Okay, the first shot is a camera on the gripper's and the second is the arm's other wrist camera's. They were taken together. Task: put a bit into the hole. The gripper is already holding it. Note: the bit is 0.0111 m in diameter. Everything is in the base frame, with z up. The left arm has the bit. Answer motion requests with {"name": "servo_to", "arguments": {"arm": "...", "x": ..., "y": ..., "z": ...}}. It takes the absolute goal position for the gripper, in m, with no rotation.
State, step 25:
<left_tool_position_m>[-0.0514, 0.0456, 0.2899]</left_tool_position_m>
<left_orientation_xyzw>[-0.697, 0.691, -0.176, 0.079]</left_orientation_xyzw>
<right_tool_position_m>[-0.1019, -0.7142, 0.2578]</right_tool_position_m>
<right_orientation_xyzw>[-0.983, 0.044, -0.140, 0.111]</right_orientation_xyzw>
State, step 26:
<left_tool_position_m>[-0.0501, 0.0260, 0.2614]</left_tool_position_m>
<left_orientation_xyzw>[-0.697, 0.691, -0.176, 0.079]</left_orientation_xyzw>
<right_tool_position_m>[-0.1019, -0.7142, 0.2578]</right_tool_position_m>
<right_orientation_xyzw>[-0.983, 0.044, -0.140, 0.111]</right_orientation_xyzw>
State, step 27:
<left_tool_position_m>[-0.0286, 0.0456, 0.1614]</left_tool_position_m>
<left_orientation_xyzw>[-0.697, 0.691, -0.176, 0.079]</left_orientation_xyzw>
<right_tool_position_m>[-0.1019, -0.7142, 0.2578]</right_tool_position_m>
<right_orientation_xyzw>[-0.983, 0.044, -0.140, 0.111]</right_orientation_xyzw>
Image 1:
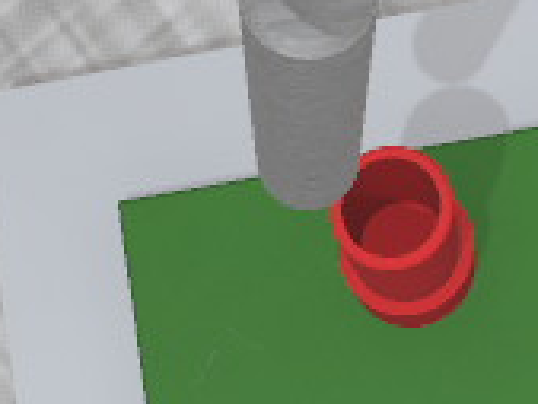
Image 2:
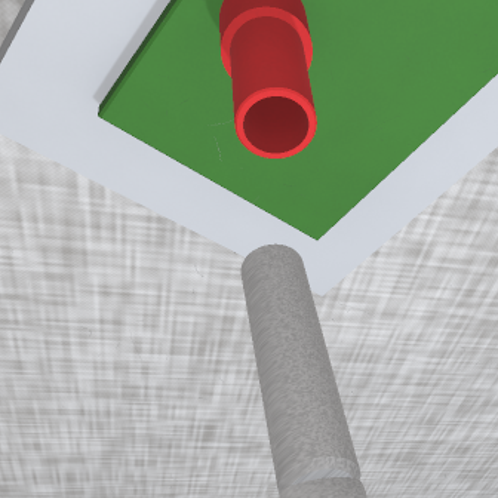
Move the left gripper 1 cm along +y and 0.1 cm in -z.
{"name": "servo_to", "arguments": {"arm": "left", "x": -0.0286, "y": 0.0556, "z": 0.1604}}
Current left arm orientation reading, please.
[-0.697, 0.691, -0.176, 0.079]
